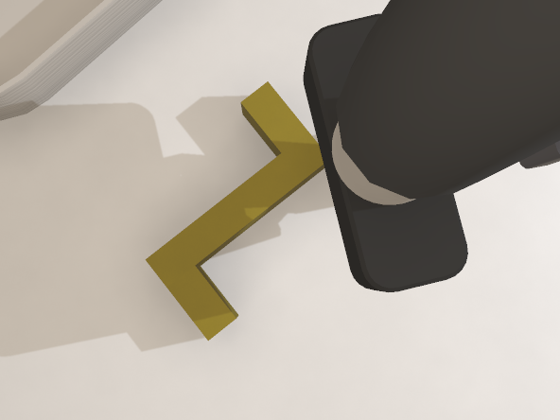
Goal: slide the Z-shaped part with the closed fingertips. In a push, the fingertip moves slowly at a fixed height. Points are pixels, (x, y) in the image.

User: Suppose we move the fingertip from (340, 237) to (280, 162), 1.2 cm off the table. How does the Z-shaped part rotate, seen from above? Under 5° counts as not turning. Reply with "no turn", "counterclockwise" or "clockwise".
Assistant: counterclockwise
